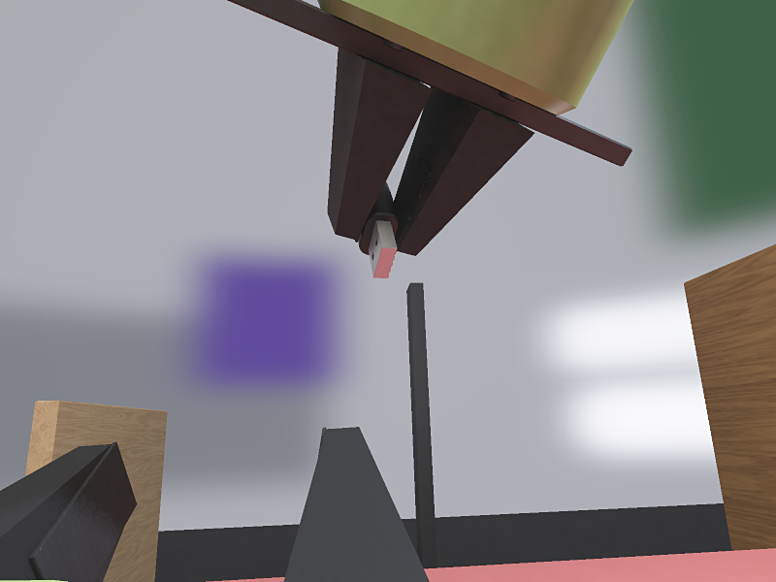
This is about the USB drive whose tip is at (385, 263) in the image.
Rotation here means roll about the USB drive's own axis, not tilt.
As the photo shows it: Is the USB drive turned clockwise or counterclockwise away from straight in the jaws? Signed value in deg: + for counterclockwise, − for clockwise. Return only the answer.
+13
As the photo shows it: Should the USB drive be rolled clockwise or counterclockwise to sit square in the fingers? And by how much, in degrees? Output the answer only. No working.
13° clockwise
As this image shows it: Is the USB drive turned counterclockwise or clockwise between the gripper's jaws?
Counterclockwise
